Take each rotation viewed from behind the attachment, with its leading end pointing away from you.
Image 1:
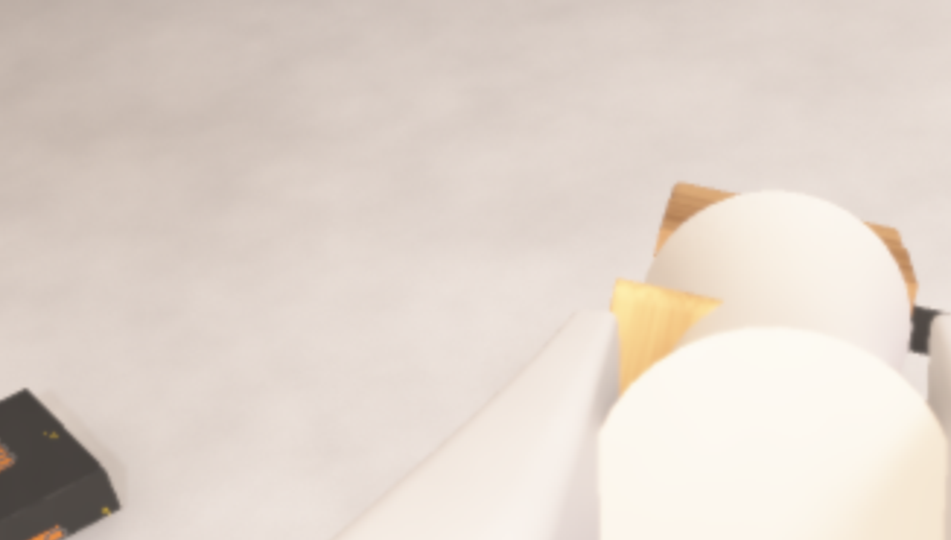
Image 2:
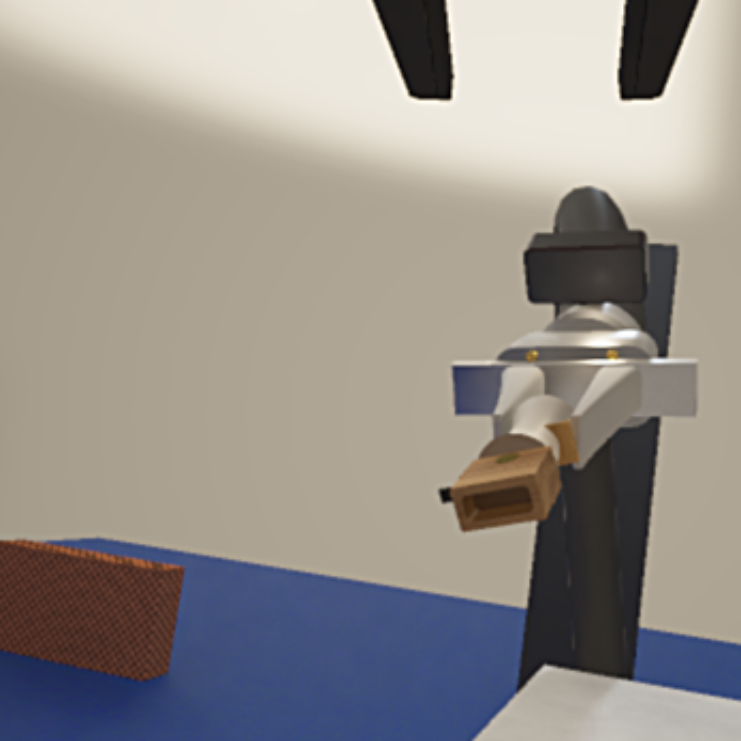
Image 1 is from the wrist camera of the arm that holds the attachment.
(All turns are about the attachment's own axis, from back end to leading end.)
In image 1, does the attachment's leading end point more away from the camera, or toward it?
away
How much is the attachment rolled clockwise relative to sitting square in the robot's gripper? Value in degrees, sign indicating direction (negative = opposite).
+12
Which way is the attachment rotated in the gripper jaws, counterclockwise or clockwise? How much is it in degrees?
12° clockwise
